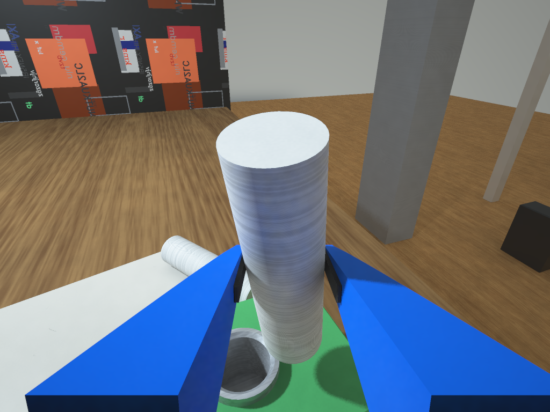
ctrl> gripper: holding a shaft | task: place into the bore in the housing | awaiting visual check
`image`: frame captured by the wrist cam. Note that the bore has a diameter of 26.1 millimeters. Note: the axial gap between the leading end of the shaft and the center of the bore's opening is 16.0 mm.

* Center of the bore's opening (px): [241, 359]
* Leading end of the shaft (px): [292, 333]
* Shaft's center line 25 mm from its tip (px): [289, 300]
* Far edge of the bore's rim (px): [242, 334]
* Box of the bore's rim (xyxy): [211, 334, 270, 389]
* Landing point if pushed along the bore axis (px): [291, 357]

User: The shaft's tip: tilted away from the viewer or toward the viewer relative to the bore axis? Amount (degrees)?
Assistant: 12.3 degrees away
